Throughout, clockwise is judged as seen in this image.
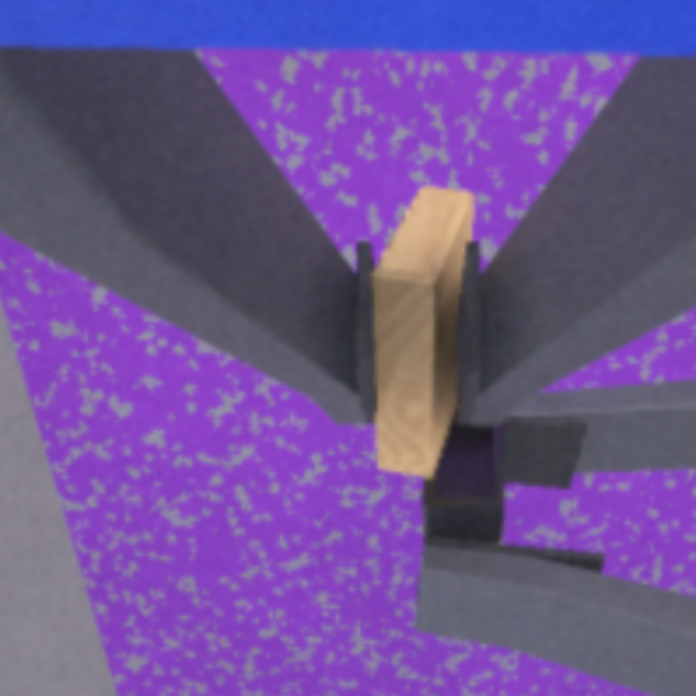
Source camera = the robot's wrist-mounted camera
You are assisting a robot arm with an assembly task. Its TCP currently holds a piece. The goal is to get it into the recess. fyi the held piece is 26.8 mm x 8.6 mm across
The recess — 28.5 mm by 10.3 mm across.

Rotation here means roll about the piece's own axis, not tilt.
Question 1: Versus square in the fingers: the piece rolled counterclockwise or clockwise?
clockwise
